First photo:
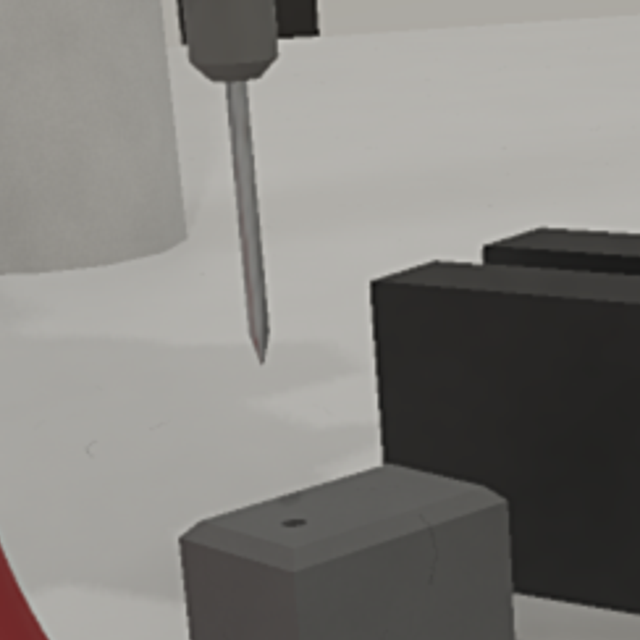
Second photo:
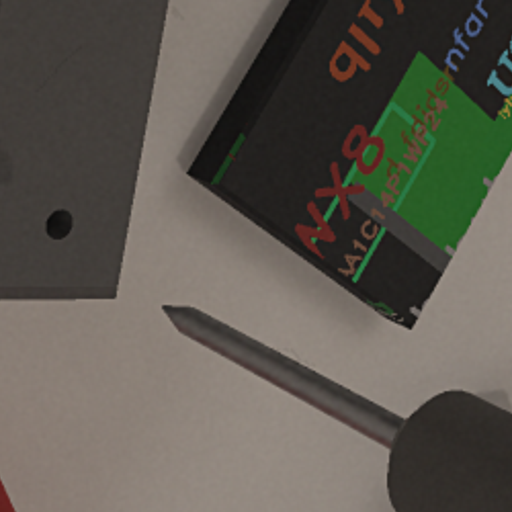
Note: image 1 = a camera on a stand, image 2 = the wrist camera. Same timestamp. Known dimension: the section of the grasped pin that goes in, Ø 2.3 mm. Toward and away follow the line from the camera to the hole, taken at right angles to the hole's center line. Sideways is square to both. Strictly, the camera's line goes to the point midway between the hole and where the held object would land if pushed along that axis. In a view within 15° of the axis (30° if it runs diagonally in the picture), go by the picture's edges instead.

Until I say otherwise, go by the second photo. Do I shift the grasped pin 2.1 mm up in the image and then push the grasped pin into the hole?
Yes. It's already straight, so go ahead.
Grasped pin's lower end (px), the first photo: x=262, y=364
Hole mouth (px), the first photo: x=294, y=523
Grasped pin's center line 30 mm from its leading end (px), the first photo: x=235, y=79
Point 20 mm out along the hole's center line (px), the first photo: x=278, y=345
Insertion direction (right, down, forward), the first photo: [0.05, 0.93, 0.35]
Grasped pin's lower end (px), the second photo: x=163, y=307
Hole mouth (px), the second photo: x=59, y=224
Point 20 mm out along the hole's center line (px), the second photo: x=186, y=290
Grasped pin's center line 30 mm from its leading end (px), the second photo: x=418, y=445
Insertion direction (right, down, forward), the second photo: [-0.61, -0.21, 0.77]
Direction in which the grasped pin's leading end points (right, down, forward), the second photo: [-0.61, -0.21, 0.77]
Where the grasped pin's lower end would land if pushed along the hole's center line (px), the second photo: x=49, y=245
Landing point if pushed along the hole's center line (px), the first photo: x=277, y=526
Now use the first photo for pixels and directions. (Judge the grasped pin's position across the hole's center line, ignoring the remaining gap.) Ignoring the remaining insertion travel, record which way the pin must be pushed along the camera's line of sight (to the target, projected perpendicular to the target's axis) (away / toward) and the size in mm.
Away, 0.7 mm
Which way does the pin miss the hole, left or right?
left
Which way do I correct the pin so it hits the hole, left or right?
right
